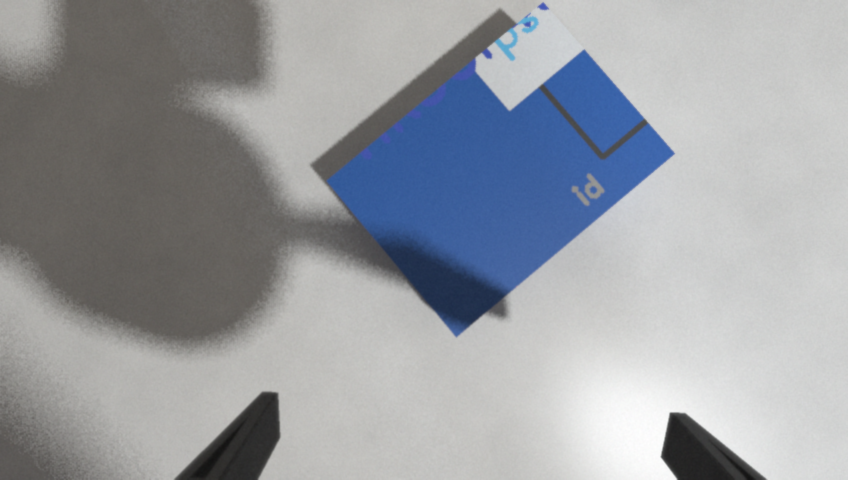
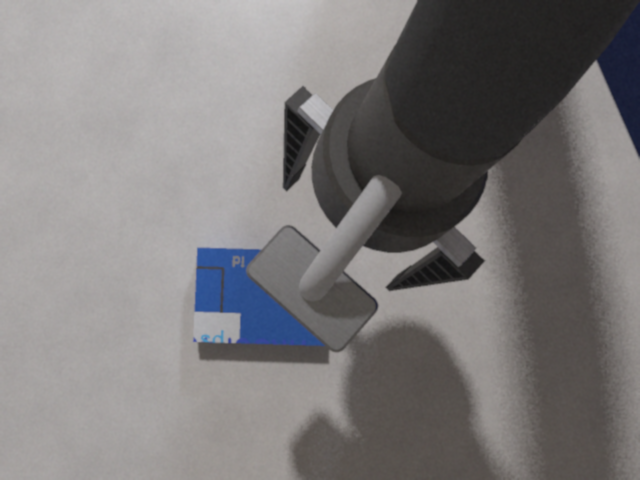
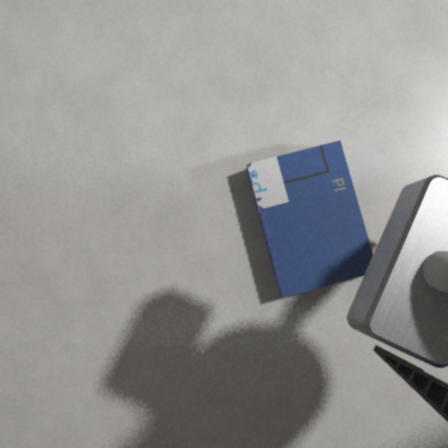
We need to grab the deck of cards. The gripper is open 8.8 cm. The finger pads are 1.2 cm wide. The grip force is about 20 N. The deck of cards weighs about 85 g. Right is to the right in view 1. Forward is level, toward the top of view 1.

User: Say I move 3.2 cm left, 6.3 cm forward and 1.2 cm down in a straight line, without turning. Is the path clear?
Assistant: Yes.
